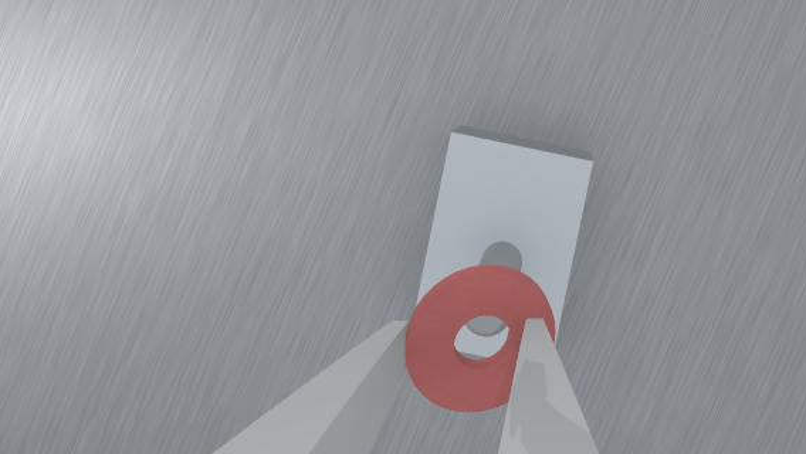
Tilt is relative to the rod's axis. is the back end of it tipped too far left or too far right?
right
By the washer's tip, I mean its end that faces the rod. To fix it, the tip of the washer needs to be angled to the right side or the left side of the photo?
It needs to be angled to the right side.
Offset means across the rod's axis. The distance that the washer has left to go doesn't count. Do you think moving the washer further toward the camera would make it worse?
No
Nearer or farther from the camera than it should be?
farther
